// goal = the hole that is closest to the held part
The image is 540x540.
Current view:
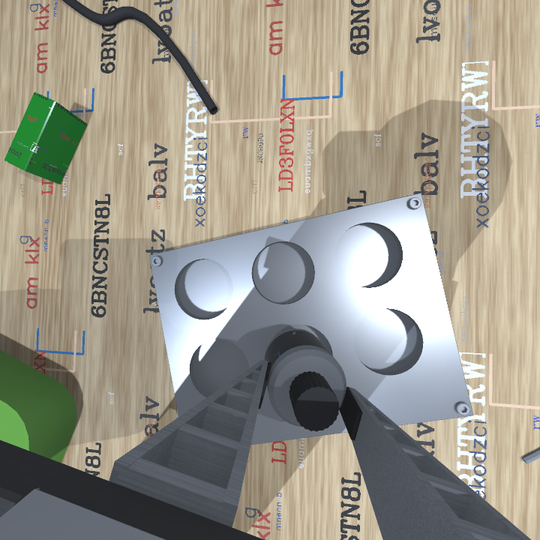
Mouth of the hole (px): (300, 356)
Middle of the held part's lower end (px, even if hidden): (294, 357)
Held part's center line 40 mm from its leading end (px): (313, 399)
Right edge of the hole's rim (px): (332, 357)
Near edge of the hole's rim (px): (300, 324)
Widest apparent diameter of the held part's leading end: 53 px
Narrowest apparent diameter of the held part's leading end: 51 px
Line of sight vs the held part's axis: 24.9°
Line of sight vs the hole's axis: 18.6°
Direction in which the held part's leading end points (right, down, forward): [-0.08, -0.05, 1.00]
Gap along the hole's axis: 10.2 mm
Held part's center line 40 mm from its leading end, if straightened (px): (293, 392)
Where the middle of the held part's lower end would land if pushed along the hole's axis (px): (294, 351)
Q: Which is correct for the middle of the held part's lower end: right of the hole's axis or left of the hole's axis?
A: Left
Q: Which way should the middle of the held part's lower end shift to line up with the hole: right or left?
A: Right
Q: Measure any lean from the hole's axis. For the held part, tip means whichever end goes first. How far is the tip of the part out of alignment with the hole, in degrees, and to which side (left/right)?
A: 11.1 degrees, left
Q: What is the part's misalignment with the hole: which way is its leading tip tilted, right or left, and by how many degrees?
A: Left, 11.1 degrees
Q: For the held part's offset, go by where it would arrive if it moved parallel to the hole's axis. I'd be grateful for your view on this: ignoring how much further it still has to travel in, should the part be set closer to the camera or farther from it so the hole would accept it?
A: farther
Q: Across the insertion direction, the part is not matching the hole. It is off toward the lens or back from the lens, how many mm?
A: Toward the lens, 2.8 mm.
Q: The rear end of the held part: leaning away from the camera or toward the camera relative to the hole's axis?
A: Away
